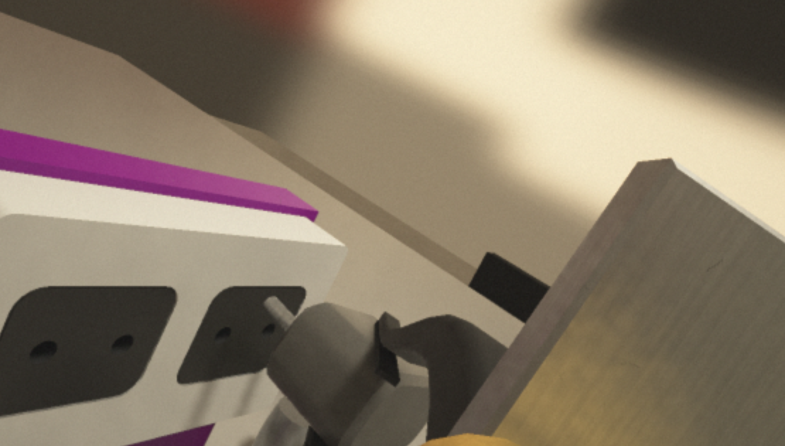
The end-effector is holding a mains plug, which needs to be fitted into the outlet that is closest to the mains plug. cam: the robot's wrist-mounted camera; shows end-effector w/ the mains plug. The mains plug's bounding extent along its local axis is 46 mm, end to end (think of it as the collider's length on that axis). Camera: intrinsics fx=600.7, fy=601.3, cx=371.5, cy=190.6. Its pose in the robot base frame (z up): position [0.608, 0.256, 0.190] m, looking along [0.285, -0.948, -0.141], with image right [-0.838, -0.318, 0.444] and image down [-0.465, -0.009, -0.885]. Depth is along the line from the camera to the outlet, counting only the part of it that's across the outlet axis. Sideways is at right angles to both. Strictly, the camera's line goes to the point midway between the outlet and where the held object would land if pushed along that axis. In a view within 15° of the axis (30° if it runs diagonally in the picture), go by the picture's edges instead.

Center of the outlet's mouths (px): [246, 333]
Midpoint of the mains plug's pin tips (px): [288, 306]
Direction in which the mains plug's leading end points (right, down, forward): [-0.67, -0.50, 0.54]
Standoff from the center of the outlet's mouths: 9 mm
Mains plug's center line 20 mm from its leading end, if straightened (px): [336, 347]
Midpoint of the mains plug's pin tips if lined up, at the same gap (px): [265, 350]
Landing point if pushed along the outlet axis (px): [268, 290]
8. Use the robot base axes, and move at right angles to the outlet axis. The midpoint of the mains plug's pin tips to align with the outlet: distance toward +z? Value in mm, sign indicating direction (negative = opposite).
-15
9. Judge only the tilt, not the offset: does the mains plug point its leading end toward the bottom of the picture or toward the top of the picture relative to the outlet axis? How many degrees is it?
4° up
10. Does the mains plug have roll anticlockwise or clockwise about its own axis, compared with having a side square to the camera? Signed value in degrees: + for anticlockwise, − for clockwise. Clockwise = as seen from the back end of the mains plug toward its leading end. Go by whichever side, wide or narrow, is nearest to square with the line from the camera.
17
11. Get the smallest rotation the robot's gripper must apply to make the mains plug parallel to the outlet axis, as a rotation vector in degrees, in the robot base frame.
[1, 4, 2]
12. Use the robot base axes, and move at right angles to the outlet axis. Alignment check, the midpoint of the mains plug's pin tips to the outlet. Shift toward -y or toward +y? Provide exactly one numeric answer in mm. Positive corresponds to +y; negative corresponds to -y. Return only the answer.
1
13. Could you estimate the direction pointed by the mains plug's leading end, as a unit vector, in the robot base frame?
[0.95, -0.30, 0.07]
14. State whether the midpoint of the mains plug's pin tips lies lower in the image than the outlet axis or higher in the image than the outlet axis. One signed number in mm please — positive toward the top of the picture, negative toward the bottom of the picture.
13
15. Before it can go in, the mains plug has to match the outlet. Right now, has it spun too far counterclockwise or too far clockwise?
clockwise
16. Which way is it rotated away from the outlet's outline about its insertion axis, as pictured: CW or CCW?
CW
